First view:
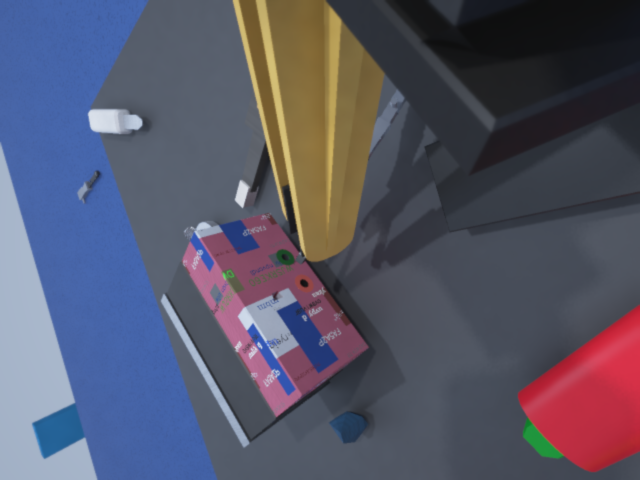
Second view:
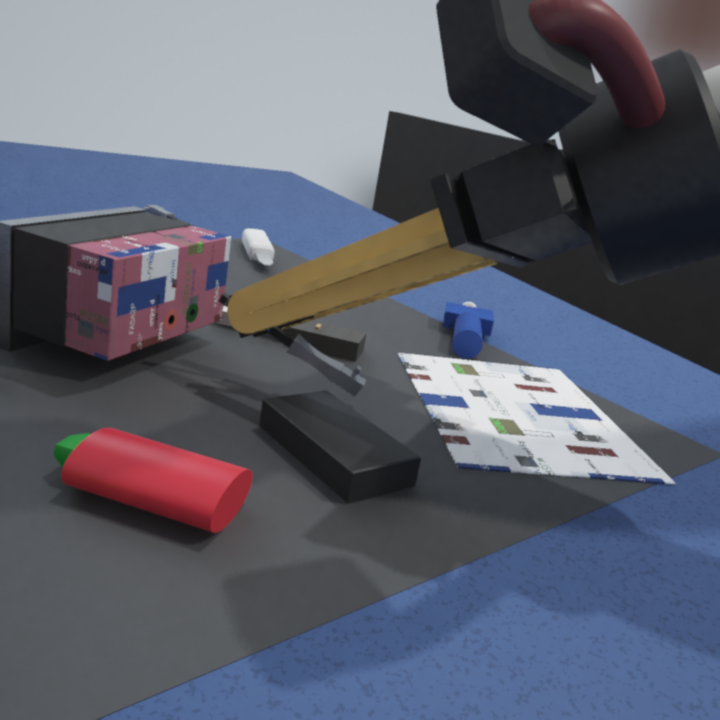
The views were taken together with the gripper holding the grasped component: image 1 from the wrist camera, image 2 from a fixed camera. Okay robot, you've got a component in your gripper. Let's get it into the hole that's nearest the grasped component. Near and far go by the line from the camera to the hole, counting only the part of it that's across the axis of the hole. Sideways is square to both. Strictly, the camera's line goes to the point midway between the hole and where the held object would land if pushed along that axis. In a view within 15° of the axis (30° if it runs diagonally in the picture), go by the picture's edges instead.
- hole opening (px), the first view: (277, 295)
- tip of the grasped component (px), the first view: (299, 261)
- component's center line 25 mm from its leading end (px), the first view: (331, 209)
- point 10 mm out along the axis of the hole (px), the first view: (286, 283)
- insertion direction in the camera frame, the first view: [-0.45, 0.62, 0.64]
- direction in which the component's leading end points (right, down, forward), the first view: [-0.51, 0.84, 0.19]
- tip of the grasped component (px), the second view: (221, 296)
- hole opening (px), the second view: (174, 284)
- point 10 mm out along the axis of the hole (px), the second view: (191, 289)
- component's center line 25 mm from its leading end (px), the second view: (267, 326)
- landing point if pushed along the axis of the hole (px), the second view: (175, 281)
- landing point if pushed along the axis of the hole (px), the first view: (274, 294)
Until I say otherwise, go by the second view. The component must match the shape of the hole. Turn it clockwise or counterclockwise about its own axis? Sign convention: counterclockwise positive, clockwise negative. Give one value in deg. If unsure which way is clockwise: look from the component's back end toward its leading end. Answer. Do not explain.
-20
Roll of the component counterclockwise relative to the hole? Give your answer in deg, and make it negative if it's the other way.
20
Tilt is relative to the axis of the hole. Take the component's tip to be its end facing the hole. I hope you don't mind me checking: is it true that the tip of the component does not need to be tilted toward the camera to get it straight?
Yes
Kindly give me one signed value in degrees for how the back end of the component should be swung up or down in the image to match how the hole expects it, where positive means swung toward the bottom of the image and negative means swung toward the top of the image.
-17°
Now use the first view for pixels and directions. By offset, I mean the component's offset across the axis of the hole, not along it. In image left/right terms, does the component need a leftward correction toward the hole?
No
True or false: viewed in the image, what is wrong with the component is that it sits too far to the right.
False
